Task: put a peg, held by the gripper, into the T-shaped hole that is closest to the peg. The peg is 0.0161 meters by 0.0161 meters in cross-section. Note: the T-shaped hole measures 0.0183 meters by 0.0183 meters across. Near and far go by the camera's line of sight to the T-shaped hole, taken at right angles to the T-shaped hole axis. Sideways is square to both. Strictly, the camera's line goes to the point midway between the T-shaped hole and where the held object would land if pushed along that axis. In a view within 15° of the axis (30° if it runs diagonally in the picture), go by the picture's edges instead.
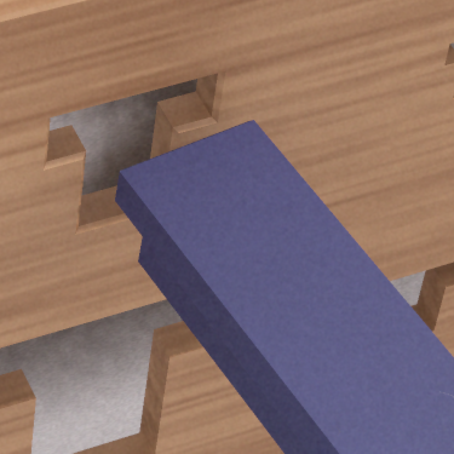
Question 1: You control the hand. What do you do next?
Swing the peg's back end 7° left and 4° toward the camera, pivoting on its leading end. Shift the peg 2.2 mm left and 4.0 mm toward the camera. Then push it straight in.
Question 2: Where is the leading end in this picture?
(175, 196)
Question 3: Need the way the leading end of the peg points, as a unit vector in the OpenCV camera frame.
[-0.50, -0.63, 0.59]
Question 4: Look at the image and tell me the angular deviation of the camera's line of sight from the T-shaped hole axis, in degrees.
54°
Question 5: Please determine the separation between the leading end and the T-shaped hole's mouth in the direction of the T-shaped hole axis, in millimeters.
3.9 mm
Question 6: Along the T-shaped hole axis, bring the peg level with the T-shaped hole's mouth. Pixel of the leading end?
(159, 169)
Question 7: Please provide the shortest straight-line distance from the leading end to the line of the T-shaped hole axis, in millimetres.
4.6 mm
